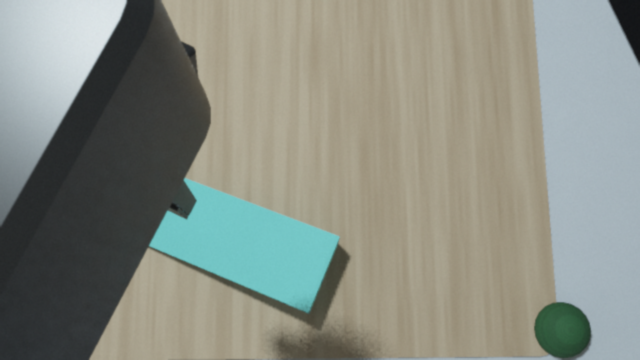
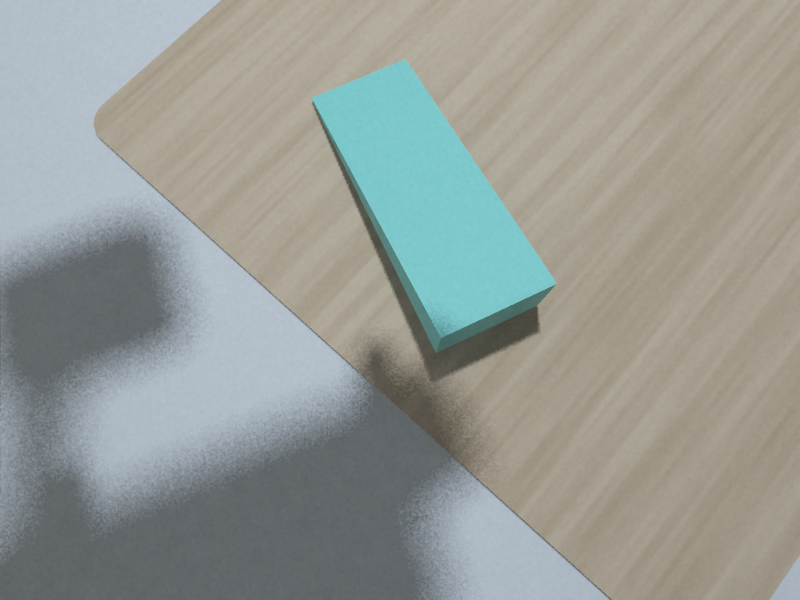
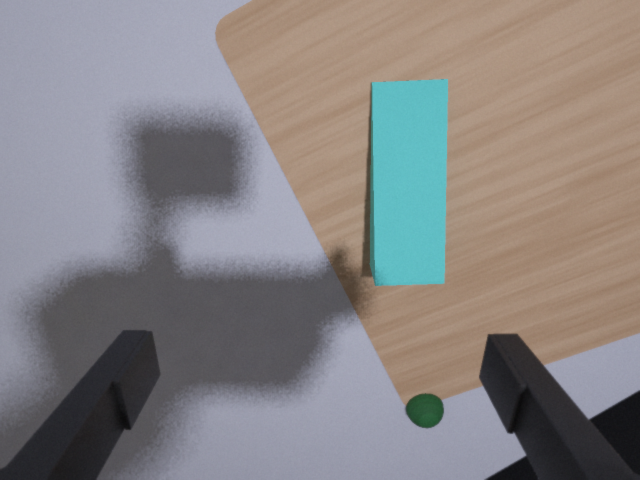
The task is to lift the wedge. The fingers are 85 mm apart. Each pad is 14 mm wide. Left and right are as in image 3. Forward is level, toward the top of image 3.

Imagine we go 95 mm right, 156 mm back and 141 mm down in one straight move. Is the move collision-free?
Yes.
